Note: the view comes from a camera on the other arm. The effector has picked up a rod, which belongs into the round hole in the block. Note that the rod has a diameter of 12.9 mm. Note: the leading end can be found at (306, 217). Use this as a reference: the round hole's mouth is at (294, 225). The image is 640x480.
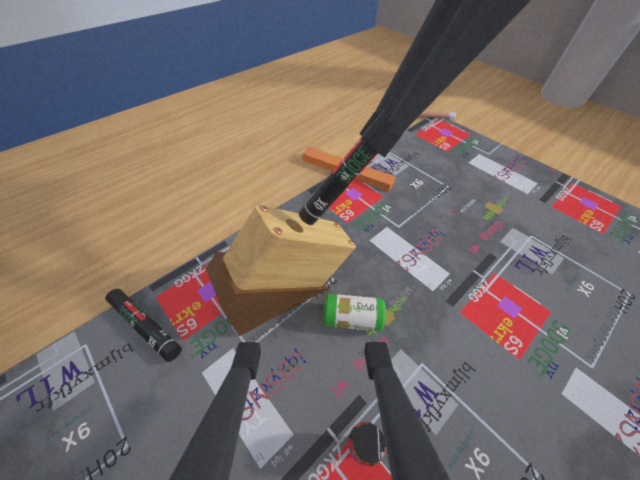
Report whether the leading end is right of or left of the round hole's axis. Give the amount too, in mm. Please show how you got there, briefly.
Leading end at (306, 217), round hole at (294, 225)
Gap along the axis ≈ 9.2 mm
Pushed straight in, it lands at (299, 228)
Its miss has a component of 4.9 px right
Scale that way ≈ 1.51 px/mm
Offset = 4.9 / 1.51 = 3.2 mm
So: 3.2 mm right
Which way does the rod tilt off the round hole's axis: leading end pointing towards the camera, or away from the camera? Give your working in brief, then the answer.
If it were straight, the rod would be seen about 69° from end-on
It's seen about 58° from end-on
Its back end leans 69 - 58 = 11° towards the camera, so its leading end points away from the camera
So: away
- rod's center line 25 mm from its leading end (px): (329, 191)
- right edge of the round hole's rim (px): (303, 231)
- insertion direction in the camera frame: [-0.57, 0.72, 0.40]
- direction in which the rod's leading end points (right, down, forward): [-0.58, 0.59, 0.56]
